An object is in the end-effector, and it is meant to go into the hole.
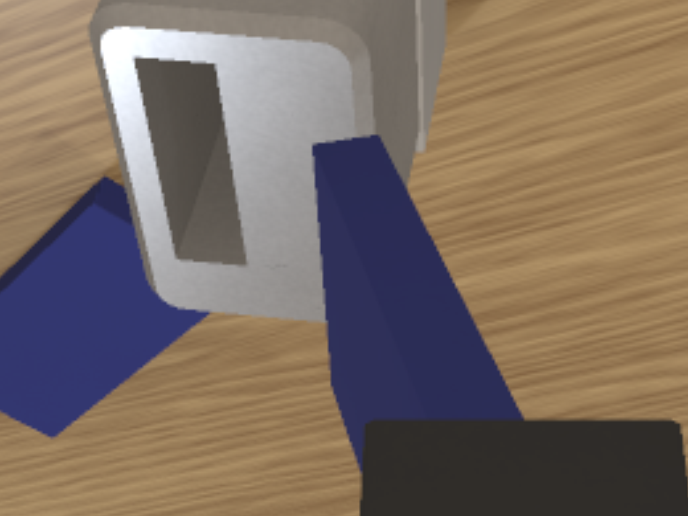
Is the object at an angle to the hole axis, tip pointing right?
no
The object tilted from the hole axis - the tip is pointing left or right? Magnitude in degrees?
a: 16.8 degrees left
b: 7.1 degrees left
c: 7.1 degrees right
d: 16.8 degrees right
a
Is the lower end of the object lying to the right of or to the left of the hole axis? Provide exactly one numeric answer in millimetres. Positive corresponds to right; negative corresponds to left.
+20
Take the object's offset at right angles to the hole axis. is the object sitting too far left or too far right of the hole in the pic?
too far right
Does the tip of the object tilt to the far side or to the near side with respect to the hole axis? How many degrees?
far side, 22.9 degrees
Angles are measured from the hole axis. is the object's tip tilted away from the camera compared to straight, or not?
yes
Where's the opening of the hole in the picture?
(194, 168)
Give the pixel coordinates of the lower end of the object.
(353, 265)
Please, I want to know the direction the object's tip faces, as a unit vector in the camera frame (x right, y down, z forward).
[-0.27, -0.48, 0.84]
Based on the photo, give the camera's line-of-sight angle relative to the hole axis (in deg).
48.3 degrees
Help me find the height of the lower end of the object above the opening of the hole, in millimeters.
12 mm
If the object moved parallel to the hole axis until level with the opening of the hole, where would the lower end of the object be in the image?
(371, 186)
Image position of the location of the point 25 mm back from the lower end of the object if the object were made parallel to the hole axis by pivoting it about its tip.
(308, 463)
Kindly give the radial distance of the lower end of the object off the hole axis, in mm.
20 mm
